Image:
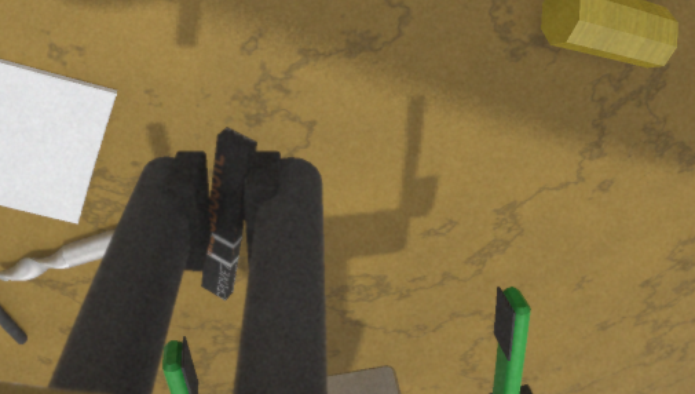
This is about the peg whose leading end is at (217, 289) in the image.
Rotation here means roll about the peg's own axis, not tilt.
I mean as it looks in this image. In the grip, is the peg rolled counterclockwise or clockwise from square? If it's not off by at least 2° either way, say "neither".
Clockwise

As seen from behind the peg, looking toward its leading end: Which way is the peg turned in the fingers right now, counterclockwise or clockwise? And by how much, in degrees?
Clockwise, 28°
